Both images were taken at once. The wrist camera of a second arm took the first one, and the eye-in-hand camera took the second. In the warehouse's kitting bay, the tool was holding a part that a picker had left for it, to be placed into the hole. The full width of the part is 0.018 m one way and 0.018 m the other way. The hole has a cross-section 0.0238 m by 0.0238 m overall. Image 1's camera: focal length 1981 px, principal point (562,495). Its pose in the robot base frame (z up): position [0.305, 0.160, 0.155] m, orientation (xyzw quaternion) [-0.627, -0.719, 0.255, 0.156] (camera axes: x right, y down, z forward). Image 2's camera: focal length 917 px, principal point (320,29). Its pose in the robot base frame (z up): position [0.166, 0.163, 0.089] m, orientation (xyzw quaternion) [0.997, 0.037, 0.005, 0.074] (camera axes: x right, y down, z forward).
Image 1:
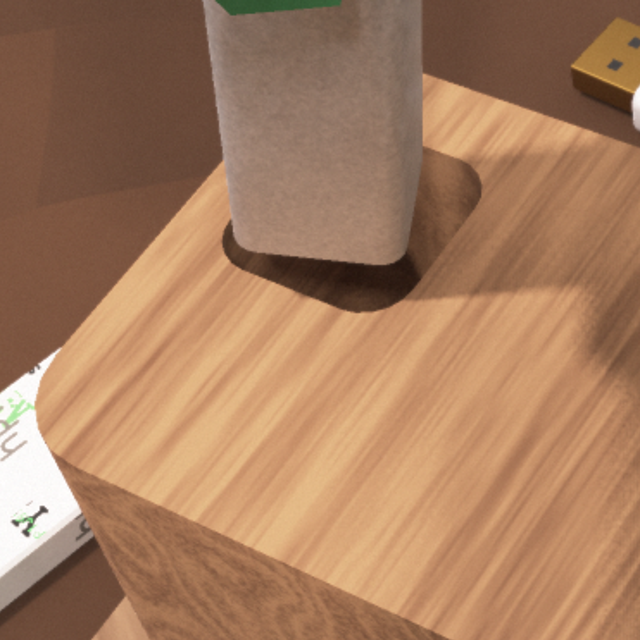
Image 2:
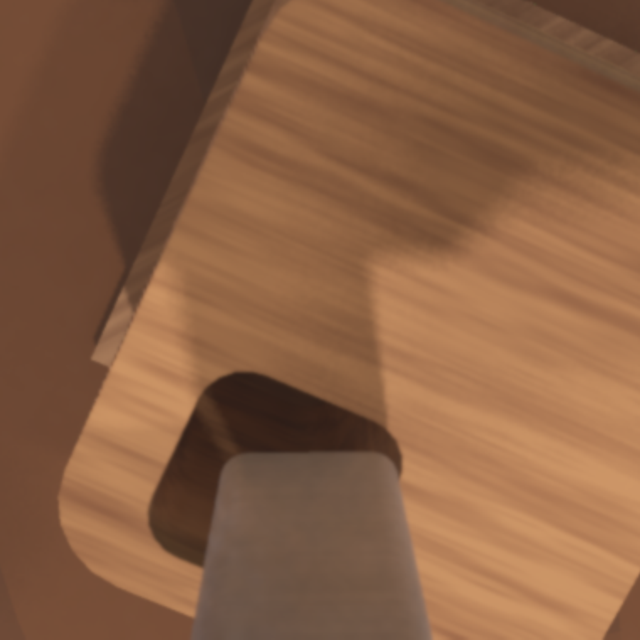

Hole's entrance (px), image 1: (352,213)
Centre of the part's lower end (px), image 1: (329,193)
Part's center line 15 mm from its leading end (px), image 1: (323,92)
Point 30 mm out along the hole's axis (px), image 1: (295,2)
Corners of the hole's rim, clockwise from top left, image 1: (322,109), (501,174), (384,327), (201,253)
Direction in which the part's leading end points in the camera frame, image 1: [-0.05, 0.54, 0.84]
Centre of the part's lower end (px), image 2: (309,540)
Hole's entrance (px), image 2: (274,490)
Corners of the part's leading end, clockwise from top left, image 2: (220,452), (397,451), (398,628), (220,631)
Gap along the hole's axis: 7.3 mm
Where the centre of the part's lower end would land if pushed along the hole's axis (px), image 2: (309,494)
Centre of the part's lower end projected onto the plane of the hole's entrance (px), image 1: (342,240)

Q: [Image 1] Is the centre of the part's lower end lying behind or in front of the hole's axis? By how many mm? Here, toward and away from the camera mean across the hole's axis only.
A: In front, 3.5 mm

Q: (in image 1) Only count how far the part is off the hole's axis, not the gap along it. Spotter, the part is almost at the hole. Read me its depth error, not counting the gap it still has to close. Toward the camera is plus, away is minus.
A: +3.5 mm

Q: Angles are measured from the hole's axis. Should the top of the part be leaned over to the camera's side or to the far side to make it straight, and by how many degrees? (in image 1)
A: To the far side, 4 degrees.

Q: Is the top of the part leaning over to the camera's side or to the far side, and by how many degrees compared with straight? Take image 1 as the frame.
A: To the camera's side, 4 degrees.

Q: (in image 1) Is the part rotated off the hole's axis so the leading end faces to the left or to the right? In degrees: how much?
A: Left, 8°

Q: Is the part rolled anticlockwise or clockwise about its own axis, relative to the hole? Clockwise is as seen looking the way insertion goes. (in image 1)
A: Anticlockwise

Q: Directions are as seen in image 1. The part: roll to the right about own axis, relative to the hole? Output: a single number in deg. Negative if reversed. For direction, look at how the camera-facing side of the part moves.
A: 25

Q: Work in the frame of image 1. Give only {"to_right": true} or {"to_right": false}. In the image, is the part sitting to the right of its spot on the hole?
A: {"to_right": false}

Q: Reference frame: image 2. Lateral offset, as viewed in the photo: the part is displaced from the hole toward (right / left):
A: Right

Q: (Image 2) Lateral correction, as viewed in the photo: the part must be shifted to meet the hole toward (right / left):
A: Left
